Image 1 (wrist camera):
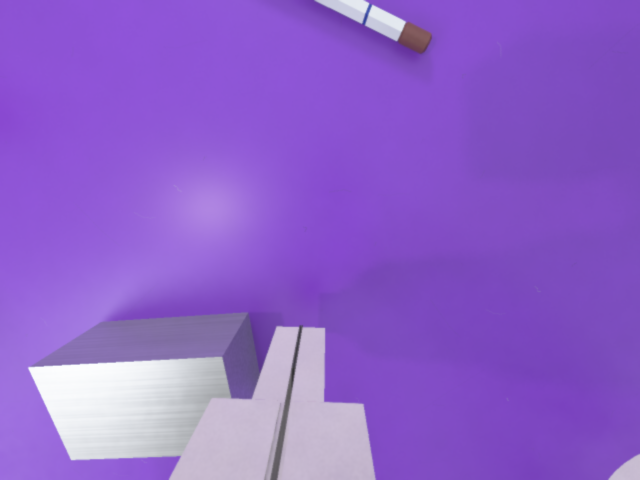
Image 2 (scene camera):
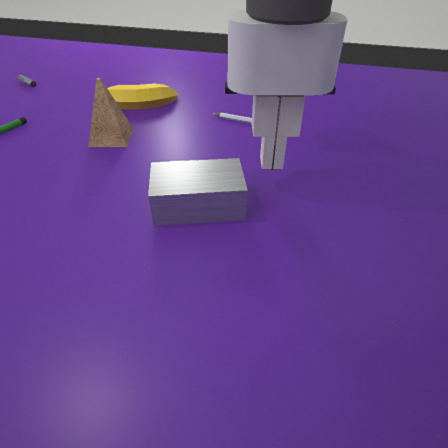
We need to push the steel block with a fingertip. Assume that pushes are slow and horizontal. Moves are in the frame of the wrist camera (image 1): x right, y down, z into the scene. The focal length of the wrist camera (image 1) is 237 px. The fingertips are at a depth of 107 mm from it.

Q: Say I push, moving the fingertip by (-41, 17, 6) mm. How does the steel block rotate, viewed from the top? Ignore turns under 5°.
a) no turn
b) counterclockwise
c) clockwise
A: a
